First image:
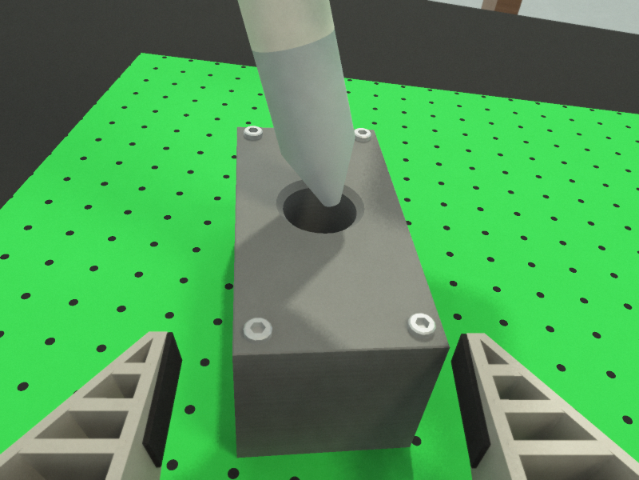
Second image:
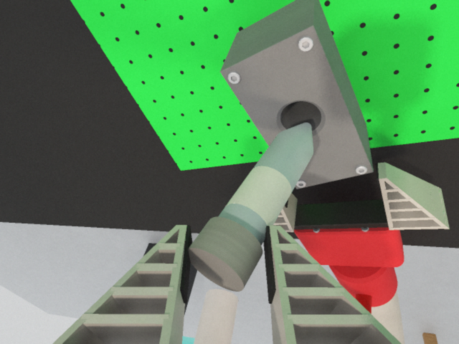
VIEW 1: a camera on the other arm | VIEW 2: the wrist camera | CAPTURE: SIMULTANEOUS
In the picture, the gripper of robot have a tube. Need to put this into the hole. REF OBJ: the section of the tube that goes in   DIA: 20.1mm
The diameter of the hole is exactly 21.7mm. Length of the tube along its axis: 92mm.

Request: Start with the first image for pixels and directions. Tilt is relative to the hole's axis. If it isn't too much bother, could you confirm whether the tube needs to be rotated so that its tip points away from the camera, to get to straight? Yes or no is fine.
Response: Yes

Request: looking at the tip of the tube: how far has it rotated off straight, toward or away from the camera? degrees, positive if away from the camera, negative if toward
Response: -7°

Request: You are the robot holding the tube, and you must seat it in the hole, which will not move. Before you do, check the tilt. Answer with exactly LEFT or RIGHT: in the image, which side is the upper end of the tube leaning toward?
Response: LEFT

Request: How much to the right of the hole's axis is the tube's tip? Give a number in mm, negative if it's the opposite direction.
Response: 3.1

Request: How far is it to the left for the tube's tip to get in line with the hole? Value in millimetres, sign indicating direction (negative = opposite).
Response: 3.1

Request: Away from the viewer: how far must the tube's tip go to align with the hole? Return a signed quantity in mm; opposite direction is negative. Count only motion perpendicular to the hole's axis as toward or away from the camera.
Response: 2.3

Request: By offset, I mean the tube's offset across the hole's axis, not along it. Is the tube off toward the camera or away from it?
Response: toward

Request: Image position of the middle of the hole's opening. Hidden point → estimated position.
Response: [320, 204]

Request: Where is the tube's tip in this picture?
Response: [331, 201]

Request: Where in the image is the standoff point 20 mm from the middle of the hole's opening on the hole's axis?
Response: [326, 144]

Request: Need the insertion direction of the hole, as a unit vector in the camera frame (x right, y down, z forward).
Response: [-0.08, 0.74, 0.66]

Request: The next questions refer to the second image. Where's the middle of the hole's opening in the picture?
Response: [300, 120]

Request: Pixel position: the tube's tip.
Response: [306, 126]

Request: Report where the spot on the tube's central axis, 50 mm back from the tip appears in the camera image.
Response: [265, 190]

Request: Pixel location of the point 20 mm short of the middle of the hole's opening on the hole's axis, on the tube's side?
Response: [298, 145]

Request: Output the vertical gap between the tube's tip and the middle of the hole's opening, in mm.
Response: 3.0 mm

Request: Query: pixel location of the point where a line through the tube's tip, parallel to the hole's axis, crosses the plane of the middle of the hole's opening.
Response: [307, 122]

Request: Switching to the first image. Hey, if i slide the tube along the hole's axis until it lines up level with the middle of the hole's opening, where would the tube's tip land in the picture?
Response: [330, 210]

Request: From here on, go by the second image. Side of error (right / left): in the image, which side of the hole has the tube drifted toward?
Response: Right

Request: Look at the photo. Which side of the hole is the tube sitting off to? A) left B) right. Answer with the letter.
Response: B
